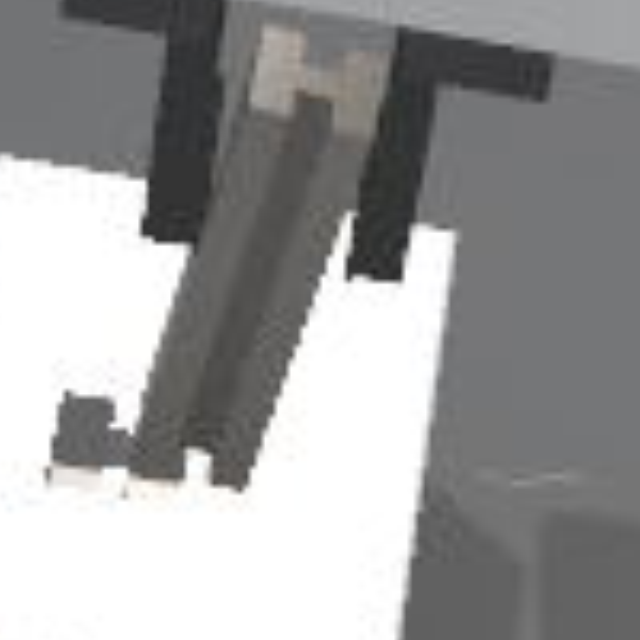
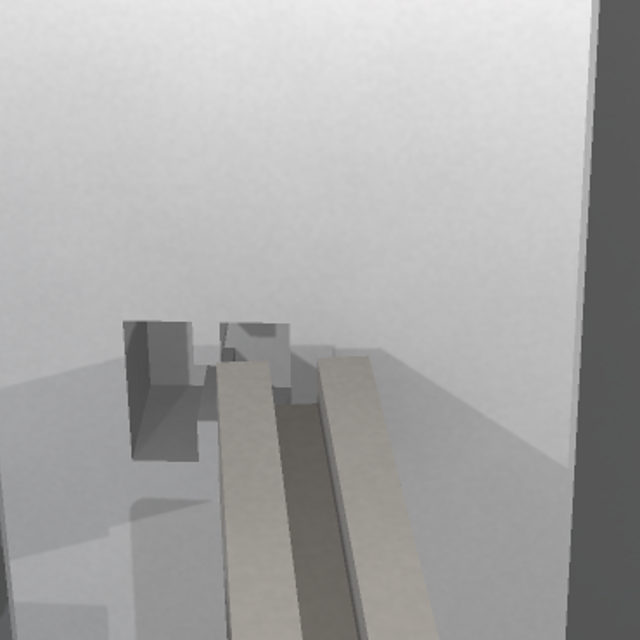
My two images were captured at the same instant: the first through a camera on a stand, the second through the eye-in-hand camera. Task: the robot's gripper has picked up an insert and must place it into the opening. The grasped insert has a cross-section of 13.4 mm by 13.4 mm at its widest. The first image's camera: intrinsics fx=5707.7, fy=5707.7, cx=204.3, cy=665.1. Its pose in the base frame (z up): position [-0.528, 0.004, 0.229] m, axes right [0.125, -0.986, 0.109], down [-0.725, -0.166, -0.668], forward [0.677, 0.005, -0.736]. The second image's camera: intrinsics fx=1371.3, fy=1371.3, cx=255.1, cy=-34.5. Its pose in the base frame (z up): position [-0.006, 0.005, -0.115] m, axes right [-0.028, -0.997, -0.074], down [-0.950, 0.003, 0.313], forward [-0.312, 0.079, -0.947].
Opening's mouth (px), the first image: (119, 448)
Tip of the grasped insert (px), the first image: (194, 436)
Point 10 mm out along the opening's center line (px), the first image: (128, 385)
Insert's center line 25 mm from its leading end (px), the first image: (250, 276)
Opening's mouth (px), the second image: (208, 393)
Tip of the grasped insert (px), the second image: (293, 425)
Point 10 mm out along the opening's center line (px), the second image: (196, 464)
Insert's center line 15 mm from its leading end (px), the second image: (309, 539)
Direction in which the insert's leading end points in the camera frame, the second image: [-0.06, -0.28, 0.96]
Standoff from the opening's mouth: 4.0 mm
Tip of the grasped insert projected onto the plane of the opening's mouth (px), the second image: (295, 397)
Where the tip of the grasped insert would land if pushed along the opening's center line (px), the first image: (190, 462)

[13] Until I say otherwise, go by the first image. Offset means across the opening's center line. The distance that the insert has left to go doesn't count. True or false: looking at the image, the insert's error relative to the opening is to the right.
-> True

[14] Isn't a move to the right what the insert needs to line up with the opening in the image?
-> No

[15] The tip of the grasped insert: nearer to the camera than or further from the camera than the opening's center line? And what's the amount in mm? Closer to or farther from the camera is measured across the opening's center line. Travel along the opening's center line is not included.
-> Nearer, 0.4 mm

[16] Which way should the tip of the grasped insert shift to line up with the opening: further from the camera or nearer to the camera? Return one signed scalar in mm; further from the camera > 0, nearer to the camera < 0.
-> 0.4

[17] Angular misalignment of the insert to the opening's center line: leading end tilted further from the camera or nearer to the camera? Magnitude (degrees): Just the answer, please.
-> Nearer, 1°

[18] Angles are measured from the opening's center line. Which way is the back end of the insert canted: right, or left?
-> It's canted right.

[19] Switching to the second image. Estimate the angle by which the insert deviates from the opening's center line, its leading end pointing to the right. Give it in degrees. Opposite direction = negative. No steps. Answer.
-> -7

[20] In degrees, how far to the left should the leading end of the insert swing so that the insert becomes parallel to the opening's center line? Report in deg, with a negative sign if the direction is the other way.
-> -7
